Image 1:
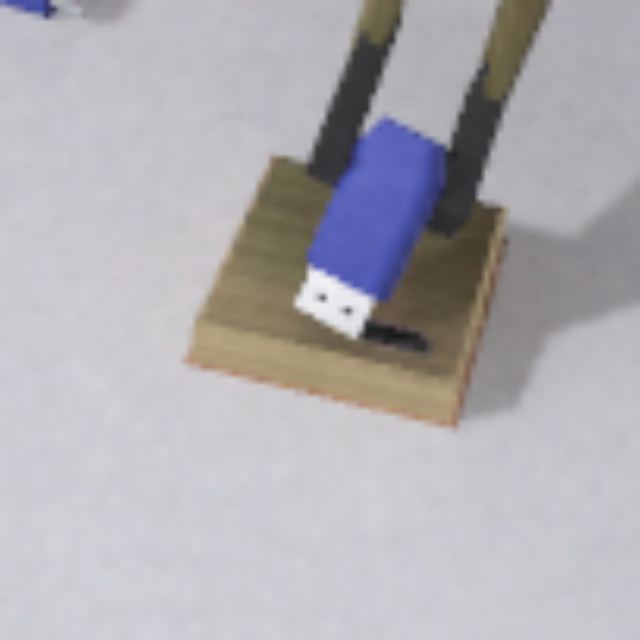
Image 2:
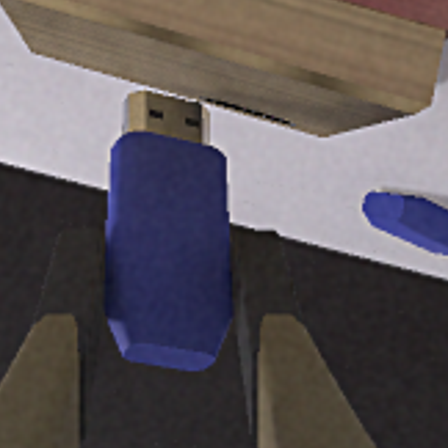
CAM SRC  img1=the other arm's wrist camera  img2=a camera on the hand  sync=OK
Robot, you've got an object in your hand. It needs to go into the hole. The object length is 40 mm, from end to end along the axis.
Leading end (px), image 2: (168, 103)

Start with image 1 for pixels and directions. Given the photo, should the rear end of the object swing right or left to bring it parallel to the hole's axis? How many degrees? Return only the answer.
16 deg left
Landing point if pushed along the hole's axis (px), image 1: (328, 330)
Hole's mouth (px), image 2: (248, 111)

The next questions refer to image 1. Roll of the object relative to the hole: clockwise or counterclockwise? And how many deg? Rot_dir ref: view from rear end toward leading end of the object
Unclear from this view: probably between 23 deg clockwise and 7 deg counterclockwise. I'd look again from closer, or from another side.
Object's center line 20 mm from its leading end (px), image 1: (370, 228)
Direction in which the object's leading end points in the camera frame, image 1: [-0.40, 0.85, 0.34]
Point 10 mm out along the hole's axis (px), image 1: (398, 298)
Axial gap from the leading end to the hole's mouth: 2.1 mm
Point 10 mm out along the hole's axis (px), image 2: (232, 173)
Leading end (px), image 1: (329, 322)

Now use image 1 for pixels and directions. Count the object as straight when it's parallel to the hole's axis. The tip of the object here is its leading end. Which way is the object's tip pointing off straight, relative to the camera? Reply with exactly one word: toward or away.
toward
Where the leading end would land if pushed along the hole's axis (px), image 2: (172, 90)
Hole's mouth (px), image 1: (392, 336)
